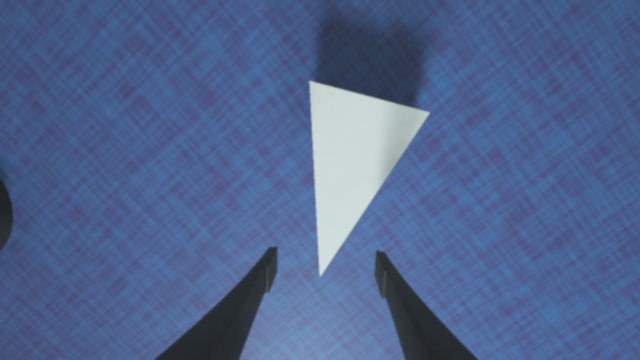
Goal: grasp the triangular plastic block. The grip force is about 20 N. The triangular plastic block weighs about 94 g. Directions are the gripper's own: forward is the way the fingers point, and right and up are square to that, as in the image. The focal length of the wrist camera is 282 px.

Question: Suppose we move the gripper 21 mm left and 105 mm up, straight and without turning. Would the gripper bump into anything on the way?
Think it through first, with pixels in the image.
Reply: Path of the gripper's tip: (326, 260) to (288, 48)
Height above the table: 47 mm to 47 mm
Nothing is in the way.
Answer: No.
